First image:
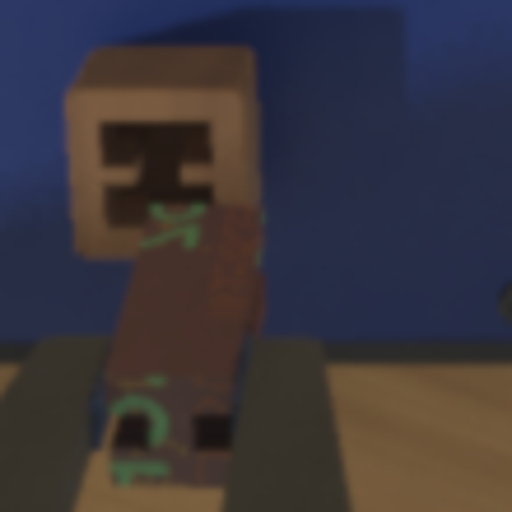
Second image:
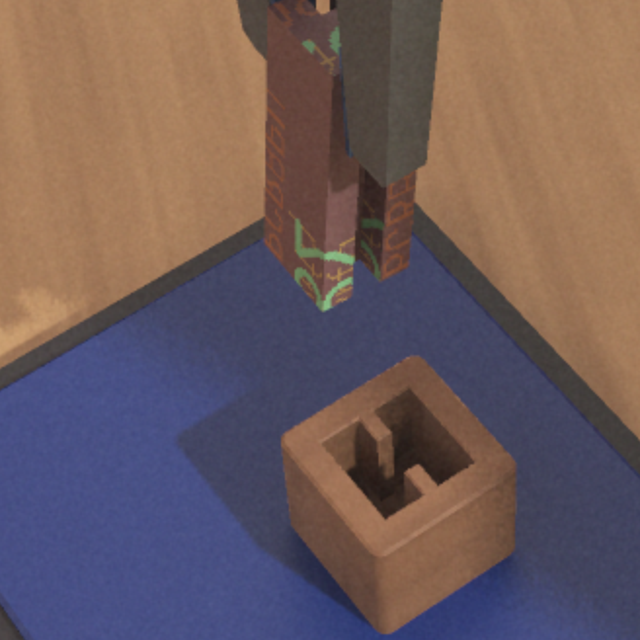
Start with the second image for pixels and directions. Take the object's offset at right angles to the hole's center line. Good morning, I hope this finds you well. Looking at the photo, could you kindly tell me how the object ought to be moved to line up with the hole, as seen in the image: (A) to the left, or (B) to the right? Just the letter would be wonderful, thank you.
B
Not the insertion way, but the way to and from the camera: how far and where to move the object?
6.3 mm closer to the camera
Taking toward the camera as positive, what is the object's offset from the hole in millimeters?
-6.3 mm
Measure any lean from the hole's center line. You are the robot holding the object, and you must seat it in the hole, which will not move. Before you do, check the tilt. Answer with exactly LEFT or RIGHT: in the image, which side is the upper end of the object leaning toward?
RIGHT
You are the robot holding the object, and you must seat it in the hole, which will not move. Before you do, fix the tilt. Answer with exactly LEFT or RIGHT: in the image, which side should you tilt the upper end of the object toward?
LEFT
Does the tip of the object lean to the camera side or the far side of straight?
It leans to the camera side, by 2°.
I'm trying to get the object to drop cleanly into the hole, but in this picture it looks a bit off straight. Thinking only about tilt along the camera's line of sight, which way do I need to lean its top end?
Toward the camera
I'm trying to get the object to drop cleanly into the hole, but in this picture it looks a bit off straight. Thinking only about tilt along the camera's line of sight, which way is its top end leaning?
Away from the camera
